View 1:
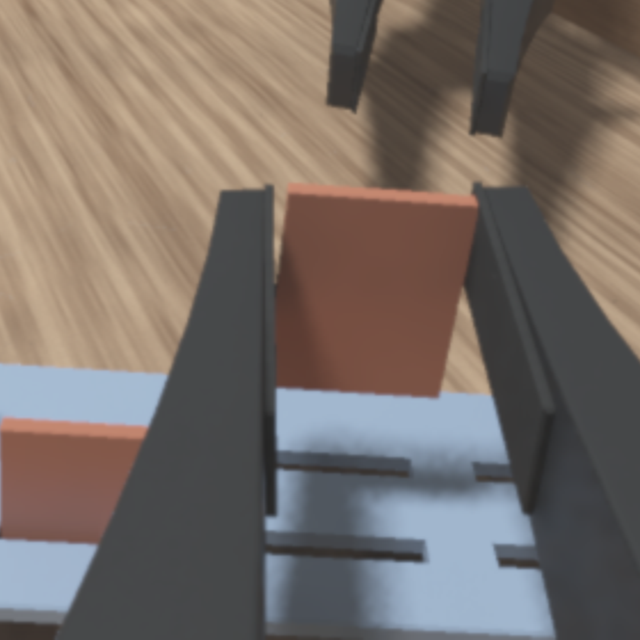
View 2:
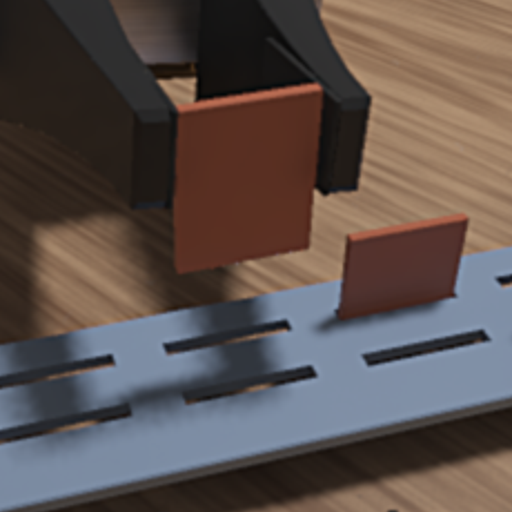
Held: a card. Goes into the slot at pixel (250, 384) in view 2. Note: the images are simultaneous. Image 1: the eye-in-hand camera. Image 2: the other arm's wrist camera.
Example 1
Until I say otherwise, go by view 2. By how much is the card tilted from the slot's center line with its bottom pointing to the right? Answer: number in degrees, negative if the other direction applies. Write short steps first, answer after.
Bottom at [242, 258]
30 mm back along its center line: [247, 108]
If it were straight, that would be at [247, 109]
The difference has a component of 0.5 px to the left
At about 6.41 px/mm, that's 0.5 / 6.41 = 0.1 mm
Its top leans asin(0.1 / 30) = 0° that way
So: 0
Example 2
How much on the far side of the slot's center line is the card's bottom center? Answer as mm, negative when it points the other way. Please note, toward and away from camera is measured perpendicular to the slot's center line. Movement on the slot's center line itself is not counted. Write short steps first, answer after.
View 2: bottom at [242, 258], slot at [250, 384]
View 1: bottom at [351, 388], slot at [331, 463]
Let g be the gap along the axis, d the offset away from view 2's camera, and s the offset to the right in view 2
s ≈ -2.2 mm
In view 2 it looks 21.7 mm out along the axis: 0.7 g + 0.71 d + 0.01 s = 21.7
In view 1 it looks 9.4 mm out along the axis: 0.65 g - 0.75 d + 0.1 s = 9.4
Solving: g = 23.4 mm, d = 7.5 mm
So: +7.5
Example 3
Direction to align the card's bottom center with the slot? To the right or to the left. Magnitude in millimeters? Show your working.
Bottom at [242, 258], slot at [250, 384]
Gap along the axis ≈ 23.3 mm
Pushed straight in, it lands at [239, 355]
Its miss has a component of 11.8 px to the left
Scale that way ≈ 5.4 px/mm
Offset = 11.8 / 5.4 = 2.2 mm
So: right, 2.2 mm
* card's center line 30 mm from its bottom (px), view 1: [381, 206]
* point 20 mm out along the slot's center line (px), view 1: [347, 362]
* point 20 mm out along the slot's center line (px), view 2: [253, 301]
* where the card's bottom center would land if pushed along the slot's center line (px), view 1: [332, 510]
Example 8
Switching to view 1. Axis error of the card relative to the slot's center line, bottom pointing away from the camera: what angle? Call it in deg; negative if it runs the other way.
0
